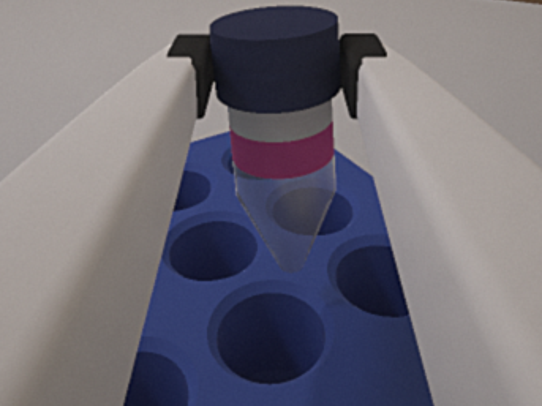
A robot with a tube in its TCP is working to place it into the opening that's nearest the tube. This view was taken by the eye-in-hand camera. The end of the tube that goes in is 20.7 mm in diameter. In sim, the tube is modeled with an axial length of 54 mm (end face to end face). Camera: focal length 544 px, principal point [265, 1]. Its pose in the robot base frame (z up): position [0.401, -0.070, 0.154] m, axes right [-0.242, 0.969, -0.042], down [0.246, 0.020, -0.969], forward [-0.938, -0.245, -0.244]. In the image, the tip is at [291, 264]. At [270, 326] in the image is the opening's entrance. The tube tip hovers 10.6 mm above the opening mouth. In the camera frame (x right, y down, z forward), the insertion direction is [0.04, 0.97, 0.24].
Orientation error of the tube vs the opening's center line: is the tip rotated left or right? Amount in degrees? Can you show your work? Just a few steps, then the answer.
Tip at [291, 264]
50 mm back along its center line: [275, 41]
If it were straight, that would be at [283, 43]
The difference has a component of 8.6 px left
At about 5.17 px/mm, that's 8.6 / 5.17 = 1.7 mm
Its top leans asin(1.7 / 50) = 2° that way, so its tip points right
So: Right, 2°
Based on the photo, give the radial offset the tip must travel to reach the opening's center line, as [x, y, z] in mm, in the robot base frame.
[6.4, -3.5, 0.0]
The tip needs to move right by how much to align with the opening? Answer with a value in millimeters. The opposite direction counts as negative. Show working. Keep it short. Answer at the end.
Tip at [291, 264], opening at [270, 326]
Gap along the axis ≈ 10.6 mm
Pushed straight in, it lands at [293, 305]
Its miss has a component of 23.2 px right
Scale that way ≈ 4.66 px/mm
Offset = 23.2 / 4.66 = 5.0 mm
So: -5.0
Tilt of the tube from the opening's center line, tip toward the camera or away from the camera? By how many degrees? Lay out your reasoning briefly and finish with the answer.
If it were straight, the tube would be seen about 50° from end-on
It's seen about 51° from end-on
Its top leans 51 - 50 = 1° away from the camera, so its tip points toward the camera
So: Toward, 1°
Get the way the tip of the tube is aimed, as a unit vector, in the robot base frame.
[0.02, 0.04, -1.00]
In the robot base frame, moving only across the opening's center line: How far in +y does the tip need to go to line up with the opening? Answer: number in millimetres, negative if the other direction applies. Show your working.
Move right ≈ -5.0 mm, along [-0.25, 0.97, 0.00]
Move away from the camera ≈ -5.4 mm, along [-0.97, -0.25, 0.00]
y: -5.0 × 0.97 + -5.4 × -0.25 = -3.5 mm
So: -3.5
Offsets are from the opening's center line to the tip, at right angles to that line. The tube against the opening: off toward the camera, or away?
away
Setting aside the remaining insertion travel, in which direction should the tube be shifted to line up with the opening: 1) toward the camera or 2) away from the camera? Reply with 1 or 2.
1
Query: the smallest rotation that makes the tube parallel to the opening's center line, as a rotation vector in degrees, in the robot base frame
[-2, 1, 0]
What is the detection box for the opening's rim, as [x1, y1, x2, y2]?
[216, 286, 325, 375]
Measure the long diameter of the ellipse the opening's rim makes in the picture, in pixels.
109 px
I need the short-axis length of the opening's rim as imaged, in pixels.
90 px
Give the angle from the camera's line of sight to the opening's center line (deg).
45°
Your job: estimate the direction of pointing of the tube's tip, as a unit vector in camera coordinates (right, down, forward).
[0.07, 0.97, 0.22]
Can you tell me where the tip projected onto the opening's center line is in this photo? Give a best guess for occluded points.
[268, 284]
